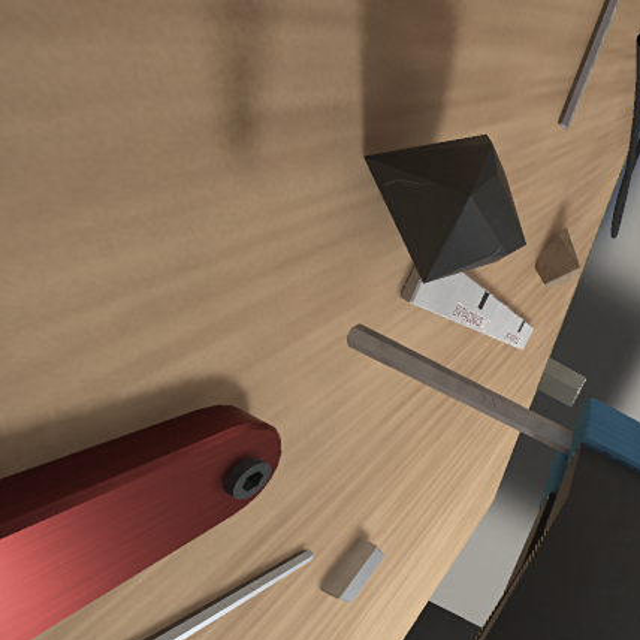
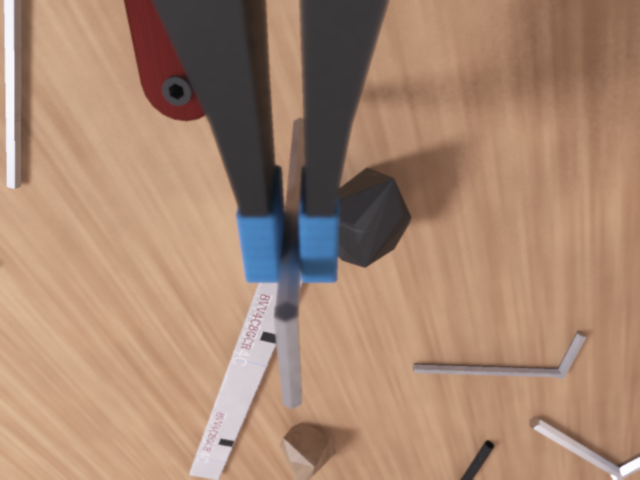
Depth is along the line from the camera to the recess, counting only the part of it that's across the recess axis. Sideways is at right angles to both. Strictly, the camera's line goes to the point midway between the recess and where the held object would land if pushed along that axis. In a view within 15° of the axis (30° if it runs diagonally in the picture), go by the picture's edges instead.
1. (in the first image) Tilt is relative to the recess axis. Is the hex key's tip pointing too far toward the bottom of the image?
Yes

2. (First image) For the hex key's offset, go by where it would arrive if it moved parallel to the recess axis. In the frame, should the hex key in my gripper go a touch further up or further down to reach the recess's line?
down

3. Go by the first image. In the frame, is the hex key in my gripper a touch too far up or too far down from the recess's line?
up

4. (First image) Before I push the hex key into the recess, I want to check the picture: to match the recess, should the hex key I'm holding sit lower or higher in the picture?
lower

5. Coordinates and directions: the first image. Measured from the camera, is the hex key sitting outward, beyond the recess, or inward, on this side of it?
Inward

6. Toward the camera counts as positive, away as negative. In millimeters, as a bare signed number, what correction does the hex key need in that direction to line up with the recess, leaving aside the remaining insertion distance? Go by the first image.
-19.0

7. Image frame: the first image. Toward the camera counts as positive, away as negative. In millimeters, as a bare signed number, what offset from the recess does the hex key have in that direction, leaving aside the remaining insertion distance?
19.0

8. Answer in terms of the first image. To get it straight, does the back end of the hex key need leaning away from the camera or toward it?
Toward the camera

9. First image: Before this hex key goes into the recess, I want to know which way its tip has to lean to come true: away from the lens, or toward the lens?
Away from the lens

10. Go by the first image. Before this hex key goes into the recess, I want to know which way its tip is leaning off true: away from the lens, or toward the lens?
Toward the lens
